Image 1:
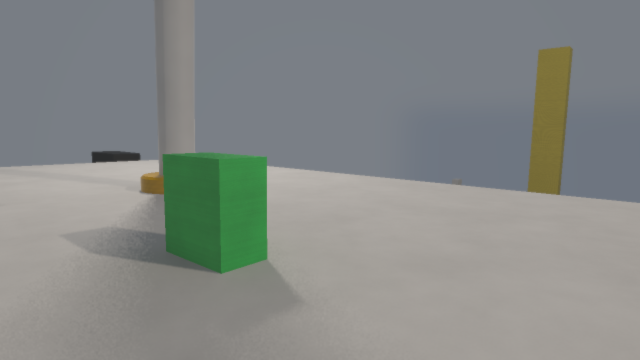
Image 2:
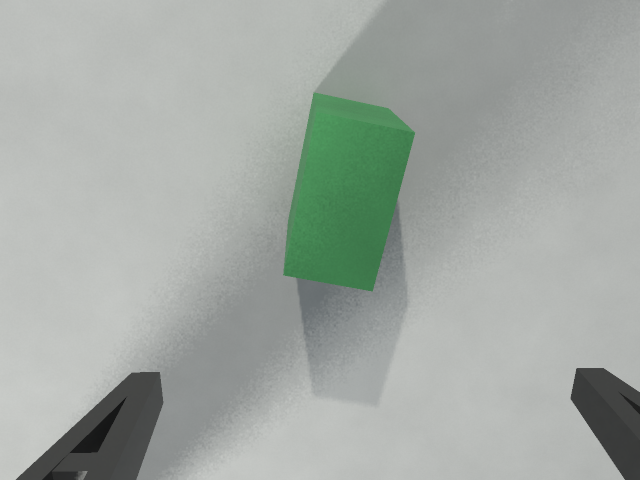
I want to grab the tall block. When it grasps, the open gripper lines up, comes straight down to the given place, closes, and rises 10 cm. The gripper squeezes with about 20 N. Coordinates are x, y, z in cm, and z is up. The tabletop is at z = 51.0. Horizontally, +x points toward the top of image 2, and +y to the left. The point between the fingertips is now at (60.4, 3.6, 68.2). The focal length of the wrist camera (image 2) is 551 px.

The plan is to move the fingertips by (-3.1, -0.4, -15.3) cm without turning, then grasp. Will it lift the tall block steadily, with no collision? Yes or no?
Yes

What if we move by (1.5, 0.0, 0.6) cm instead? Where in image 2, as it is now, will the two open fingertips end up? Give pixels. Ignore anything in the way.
(140, 317) and (610, 314)

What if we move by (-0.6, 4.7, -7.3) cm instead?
(60, 250) and (291, 249)
